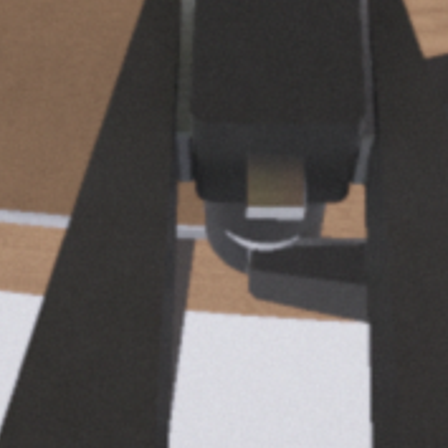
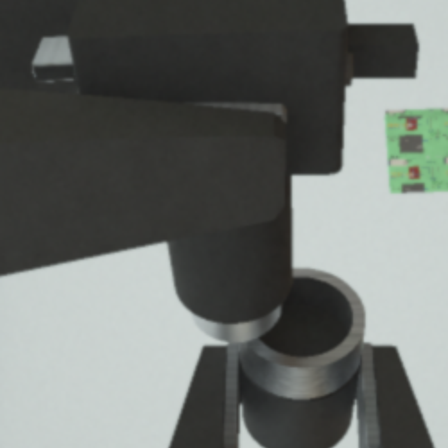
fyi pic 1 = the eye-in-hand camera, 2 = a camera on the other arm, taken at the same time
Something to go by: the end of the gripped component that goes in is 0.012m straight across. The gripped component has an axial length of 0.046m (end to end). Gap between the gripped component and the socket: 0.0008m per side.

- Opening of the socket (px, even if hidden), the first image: (268, 149)
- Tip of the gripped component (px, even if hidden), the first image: (264, 206)
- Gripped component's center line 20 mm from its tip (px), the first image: (269, 133)
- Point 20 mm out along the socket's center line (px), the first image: (273, 68)
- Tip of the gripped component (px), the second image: (236, 308)
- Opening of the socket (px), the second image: (301, 315)
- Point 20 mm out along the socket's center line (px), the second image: (305, 205)
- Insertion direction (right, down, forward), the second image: [0.00, 0.70, 0.71]
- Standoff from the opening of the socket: 1 mm
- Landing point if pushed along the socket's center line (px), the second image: (236, 312)
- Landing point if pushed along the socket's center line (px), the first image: (264, 209)
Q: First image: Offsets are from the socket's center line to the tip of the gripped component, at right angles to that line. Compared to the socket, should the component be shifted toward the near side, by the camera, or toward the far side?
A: Toward the far side, 9 mm.
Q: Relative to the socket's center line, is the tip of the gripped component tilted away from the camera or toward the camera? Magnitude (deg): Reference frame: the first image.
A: 1° away
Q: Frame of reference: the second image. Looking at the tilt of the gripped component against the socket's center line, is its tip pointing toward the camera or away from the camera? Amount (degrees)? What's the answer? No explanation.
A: 0°
